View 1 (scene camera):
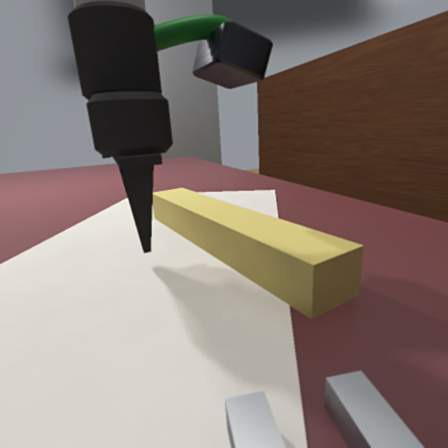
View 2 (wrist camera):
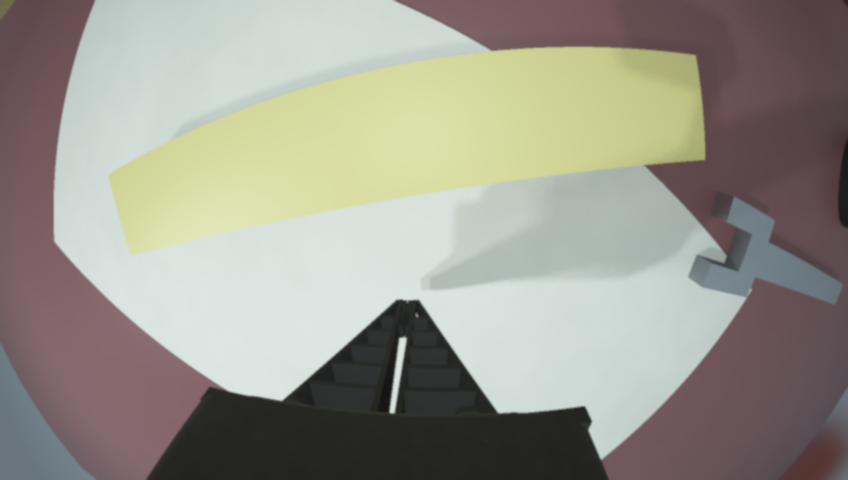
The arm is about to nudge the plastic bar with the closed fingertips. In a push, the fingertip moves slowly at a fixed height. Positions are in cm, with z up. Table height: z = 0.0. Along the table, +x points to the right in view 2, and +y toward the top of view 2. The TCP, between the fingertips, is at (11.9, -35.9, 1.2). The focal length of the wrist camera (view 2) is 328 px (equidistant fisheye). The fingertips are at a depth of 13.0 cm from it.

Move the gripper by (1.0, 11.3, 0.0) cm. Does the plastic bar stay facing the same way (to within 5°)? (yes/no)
no

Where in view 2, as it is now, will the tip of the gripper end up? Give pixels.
(435, 7)

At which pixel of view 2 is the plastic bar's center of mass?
(371, 138)

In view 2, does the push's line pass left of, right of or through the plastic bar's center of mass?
Right of it
